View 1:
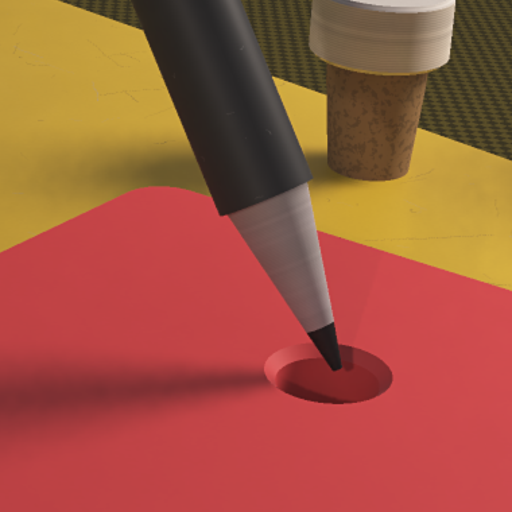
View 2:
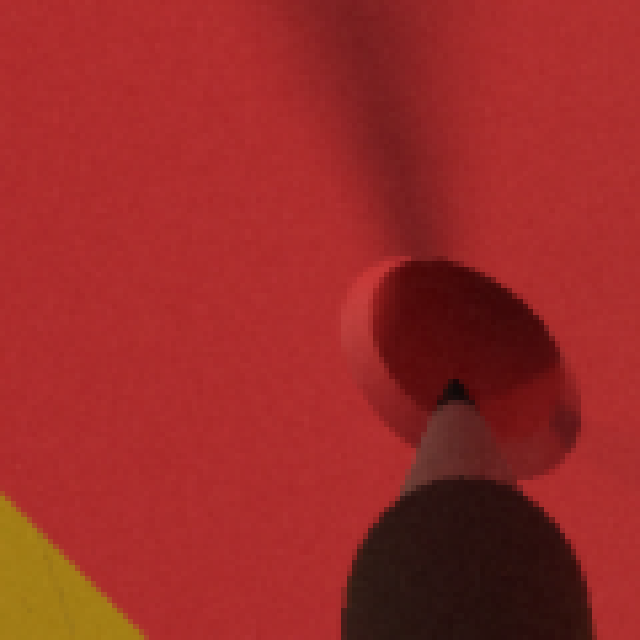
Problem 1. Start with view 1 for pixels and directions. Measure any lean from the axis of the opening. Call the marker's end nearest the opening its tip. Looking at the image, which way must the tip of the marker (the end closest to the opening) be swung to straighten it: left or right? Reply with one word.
left
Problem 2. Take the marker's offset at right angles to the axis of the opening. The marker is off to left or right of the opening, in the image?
Right
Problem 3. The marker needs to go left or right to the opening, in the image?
Left
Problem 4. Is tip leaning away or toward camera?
toward
